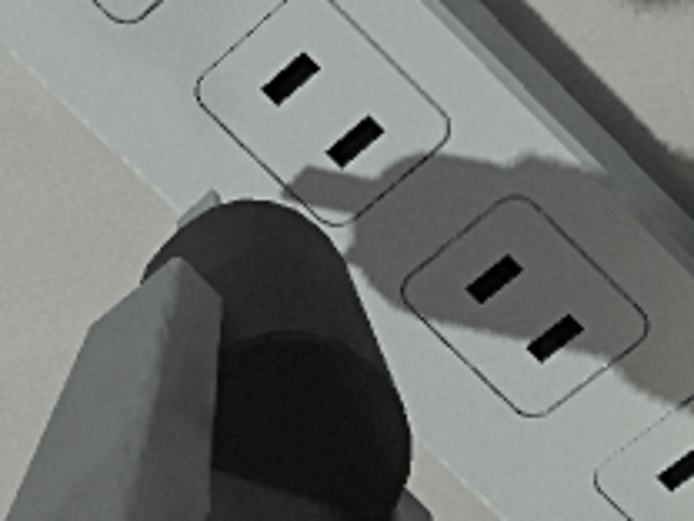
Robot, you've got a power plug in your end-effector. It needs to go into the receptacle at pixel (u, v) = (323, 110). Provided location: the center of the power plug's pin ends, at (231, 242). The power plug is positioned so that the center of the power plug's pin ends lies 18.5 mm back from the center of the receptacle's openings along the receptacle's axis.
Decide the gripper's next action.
Tilt the power plug's back end 9° left and 9° away from the camera, pivoting on its tip. Twist it 2° counterclockwise, as seen from its back end. Shift the power plug 9 mm right and 12 mm toward the camera. Then push it straight in.

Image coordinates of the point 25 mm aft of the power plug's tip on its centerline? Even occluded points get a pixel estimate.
(248, 324)

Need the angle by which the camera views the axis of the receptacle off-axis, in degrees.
23

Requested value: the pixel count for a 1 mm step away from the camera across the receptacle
6.8

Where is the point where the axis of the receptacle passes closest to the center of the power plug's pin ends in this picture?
(316, 169)

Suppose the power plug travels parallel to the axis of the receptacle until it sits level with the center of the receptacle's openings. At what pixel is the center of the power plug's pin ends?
(245, 178)

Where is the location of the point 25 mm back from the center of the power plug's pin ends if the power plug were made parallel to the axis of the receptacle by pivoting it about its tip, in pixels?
(208, 351)
